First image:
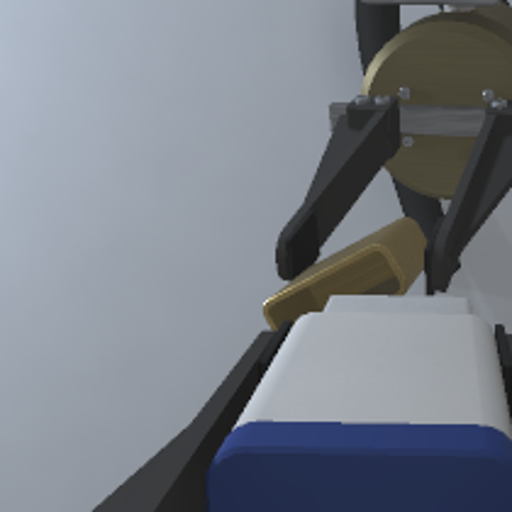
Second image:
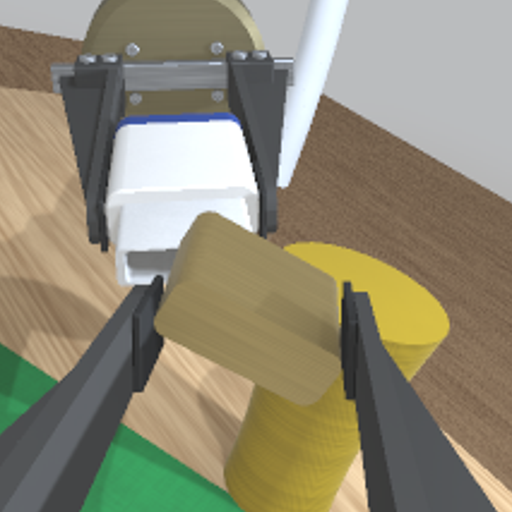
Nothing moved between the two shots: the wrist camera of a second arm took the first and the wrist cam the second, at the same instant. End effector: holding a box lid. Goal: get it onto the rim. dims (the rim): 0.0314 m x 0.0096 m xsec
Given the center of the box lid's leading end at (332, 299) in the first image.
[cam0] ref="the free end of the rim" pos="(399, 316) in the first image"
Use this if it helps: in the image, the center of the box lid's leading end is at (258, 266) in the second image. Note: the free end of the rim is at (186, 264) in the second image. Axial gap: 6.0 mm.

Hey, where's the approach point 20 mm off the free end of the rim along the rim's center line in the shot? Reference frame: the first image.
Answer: (404, 290)
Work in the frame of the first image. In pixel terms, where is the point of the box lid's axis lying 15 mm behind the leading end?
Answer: (352, 279)
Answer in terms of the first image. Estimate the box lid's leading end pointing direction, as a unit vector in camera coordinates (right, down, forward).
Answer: [-0.18, 0.22, -0.96]
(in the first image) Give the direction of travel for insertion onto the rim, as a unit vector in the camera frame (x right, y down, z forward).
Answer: [0.00, 0.20, -0.98]
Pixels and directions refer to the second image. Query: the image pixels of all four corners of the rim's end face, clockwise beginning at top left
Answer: (114, 250), (255, 241), (255, 277), (117, 286)
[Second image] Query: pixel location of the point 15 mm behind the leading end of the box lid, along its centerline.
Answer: (253, 305)
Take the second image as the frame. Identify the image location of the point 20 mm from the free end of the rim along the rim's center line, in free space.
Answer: (189, 316)
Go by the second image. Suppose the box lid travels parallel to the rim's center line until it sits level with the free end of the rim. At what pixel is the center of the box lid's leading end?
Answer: (255, 252)
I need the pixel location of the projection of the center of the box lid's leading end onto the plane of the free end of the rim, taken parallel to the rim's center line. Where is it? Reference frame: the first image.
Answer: (328, 307)
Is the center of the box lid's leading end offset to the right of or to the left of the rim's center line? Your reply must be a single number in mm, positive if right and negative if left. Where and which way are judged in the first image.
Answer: -16
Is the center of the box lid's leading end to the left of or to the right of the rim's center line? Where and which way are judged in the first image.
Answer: Left
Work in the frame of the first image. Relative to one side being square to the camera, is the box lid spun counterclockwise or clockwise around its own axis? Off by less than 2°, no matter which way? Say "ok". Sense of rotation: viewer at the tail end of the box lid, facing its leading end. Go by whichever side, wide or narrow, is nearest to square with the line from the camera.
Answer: Counterclockwise
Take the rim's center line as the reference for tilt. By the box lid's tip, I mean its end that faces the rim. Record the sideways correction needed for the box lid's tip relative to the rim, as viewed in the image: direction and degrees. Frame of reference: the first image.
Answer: Right, 9.6°
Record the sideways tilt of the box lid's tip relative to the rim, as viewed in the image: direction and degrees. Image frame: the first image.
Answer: Left, 9.6°
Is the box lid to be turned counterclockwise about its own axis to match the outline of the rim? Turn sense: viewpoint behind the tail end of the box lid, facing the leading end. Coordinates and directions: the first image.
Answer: Yes
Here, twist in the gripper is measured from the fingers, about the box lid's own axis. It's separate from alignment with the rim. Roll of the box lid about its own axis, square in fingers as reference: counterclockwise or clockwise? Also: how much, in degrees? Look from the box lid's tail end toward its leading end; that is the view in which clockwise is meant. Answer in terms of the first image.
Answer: 30.8° clockwise
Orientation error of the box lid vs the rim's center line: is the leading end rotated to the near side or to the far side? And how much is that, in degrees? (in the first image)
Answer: 4.5° to the far side
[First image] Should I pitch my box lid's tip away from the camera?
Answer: No.
